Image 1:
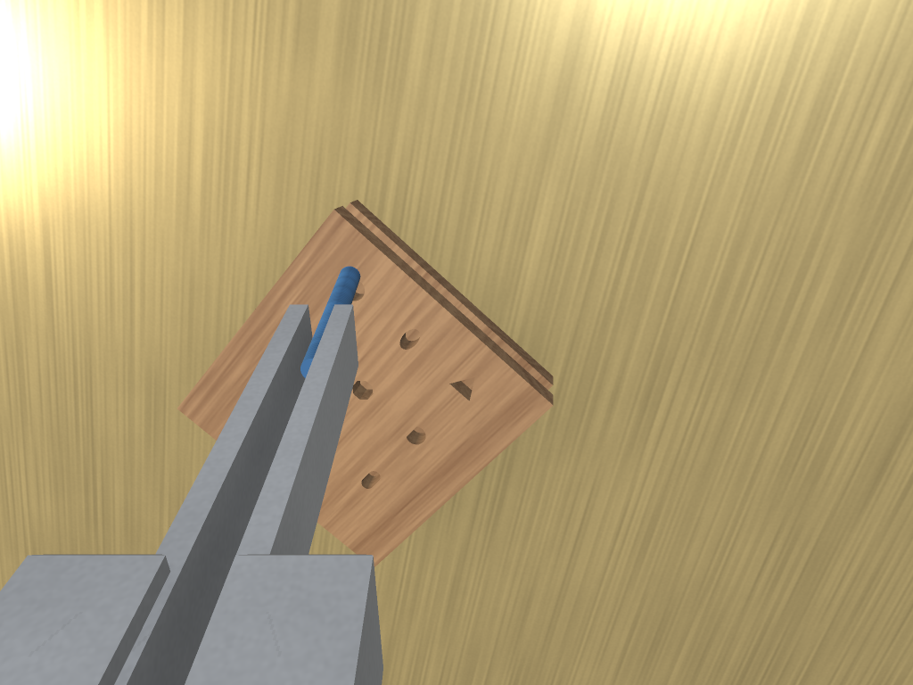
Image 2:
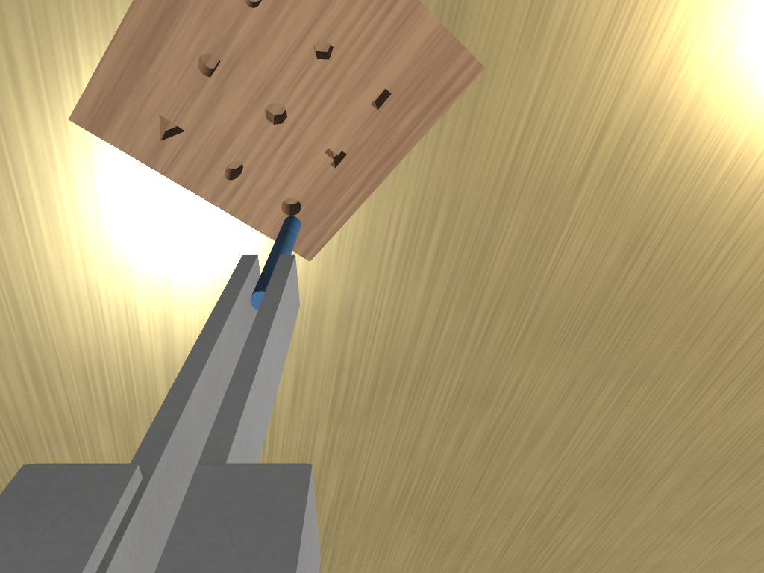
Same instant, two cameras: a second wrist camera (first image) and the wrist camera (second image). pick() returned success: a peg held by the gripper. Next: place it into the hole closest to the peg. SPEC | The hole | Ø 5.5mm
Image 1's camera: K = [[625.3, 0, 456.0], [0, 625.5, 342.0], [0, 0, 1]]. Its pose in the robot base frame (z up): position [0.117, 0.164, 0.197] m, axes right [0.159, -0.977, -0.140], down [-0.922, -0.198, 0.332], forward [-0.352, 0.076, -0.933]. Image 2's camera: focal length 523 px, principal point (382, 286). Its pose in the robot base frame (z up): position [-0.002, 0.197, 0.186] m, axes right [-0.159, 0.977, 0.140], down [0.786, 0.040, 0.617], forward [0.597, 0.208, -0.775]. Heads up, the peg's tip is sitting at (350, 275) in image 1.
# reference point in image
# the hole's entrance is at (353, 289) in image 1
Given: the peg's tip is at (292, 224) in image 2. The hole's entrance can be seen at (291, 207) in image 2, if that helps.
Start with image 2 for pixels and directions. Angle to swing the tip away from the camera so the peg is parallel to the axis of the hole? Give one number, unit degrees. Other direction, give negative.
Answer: -9

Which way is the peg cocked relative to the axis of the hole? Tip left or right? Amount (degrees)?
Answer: 9° right

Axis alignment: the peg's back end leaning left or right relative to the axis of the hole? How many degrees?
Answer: 9° left

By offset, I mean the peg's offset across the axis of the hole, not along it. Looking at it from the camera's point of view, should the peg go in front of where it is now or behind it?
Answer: front

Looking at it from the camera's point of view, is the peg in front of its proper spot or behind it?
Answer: behind

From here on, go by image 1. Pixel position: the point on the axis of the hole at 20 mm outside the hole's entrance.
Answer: (325, 314)

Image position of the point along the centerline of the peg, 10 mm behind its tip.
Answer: (343, 293)

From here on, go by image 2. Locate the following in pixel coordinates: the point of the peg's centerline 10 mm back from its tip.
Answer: (286, 238)

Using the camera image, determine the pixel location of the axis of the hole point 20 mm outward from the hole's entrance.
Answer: (291, 247)

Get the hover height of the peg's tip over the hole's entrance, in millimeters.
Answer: 2.4

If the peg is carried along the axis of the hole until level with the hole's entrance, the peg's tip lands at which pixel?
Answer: (292, 219)

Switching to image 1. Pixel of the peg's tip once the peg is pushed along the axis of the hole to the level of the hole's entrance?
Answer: (353, 273)
